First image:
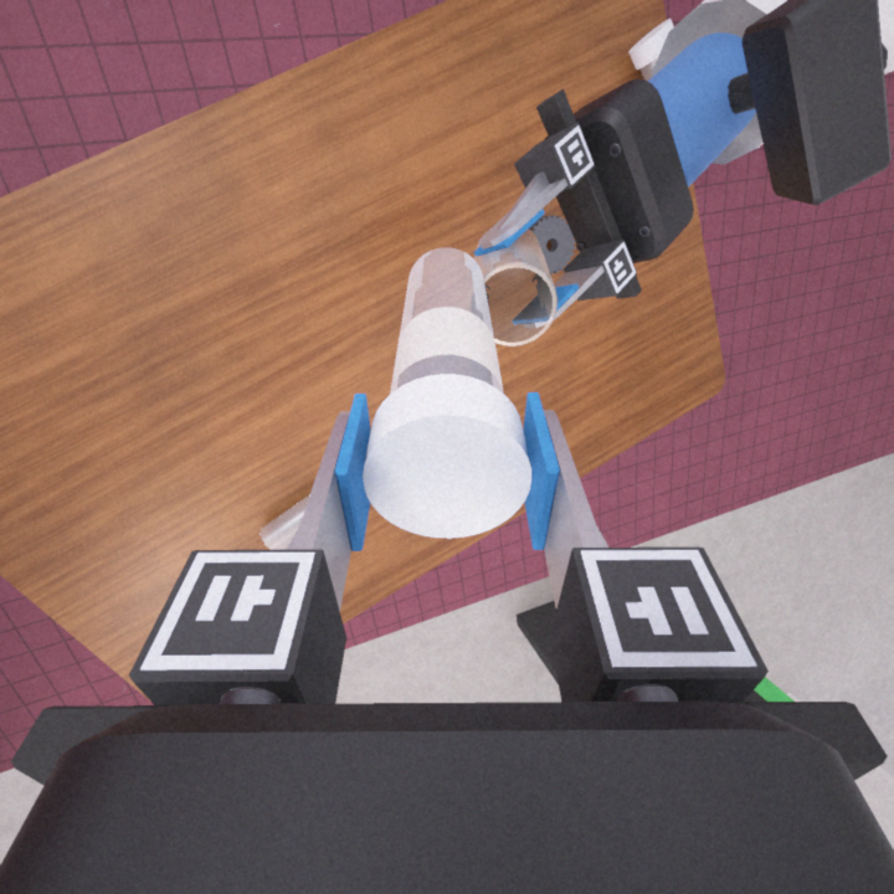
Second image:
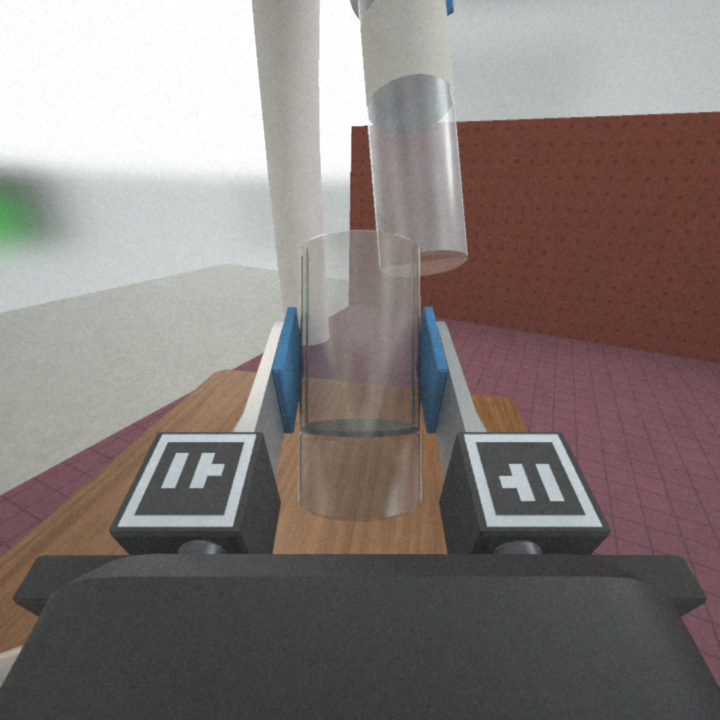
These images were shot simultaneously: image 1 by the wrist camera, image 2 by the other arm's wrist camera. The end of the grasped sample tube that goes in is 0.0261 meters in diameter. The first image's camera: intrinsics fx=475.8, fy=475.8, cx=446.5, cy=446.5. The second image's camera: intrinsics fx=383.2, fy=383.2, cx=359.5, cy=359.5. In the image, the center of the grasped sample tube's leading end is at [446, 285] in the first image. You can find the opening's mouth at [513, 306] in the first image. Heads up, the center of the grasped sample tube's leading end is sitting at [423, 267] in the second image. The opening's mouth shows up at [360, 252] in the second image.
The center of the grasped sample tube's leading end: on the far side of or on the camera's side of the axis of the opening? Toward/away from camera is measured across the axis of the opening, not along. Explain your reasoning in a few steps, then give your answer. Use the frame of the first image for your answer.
The first image: tip at [446, 285], opening at [513, 306]
The second image: tip at [423, 267], opening at [360, 252]
Let g be the gap along the axis, d the offset away from the first image's camera, and s the offset to the right in the first image
s ≈ -24.0 mm
In the first image it looks -11.0 mm out along the axis: 0.35 g + 0.92 d + 0.18 s = -11.0
In the second image it looks -4.2 mm out along the axis: 0.95 g - 0.17 d + 0.27 s = -4.2
Solving: g = 1.0 mm, d = -7.7 mm
So: Camera's side
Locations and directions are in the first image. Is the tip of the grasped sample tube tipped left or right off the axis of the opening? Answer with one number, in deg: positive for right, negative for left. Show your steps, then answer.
Tip at [446, 285]
50 mm back along its center line: [446, 356]
If it were straight, that would be at [433, 347]
The difference has a component of 13.2 px right
At about 3.77 px/mm, that's 13.2 / 3.77 = 3.5 mm
Its rear end leans asin(3.5 / 50) = 4° that way, so its tip points left
So: -4
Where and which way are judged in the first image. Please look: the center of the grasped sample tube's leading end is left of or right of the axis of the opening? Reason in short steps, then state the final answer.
Tip at [446, 285], opening at [513, 306]
Gap along the axis ≈ 1.1 mm
Pushed straight in, it lands at [446, 284]
Its miss has a component of 68.3 px left
Scale that way ≈ 2.85 px/mm
Offset = 68.3 / 2.85 = 24.0 mm
So: Left
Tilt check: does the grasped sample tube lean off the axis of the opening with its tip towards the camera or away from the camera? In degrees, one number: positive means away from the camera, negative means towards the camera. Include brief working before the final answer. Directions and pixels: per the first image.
Tip at [446, 285]
50 mm back along its center line: [446, 356]
If it were straight, that would be at [433, 347]
The difference has a component of 9.0 px away from the camera
At about 3.49 px/mm, that's 9.0 / 3.49 = 2.6 mm
Its rear end leans asin(2.6 / 50) = 3° that way, so its tip points towards the camera
So: -3
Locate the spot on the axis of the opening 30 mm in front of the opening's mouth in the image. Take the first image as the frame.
[518, 342]
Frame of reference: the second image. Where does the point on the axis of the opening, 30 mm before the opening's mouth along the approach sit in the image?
[360, 139]
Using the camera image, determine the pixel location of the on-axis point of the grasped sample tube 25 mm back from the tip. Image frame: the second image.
[416, 185]
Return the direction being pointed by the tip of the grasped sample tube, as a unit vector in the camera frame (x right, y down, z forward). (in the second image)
[0.08, 1.00, -0.02]
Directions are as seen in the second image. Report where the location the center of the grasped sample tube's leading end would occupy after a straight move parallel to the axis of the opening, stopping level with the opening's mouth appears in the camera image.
[423, 270]
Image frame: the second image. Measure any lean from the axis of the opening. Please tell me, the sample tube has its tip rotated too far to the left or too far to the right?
Too far to the right.
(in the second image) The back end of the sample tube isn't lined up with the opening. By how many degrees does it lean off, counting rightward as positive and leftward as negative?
-4°
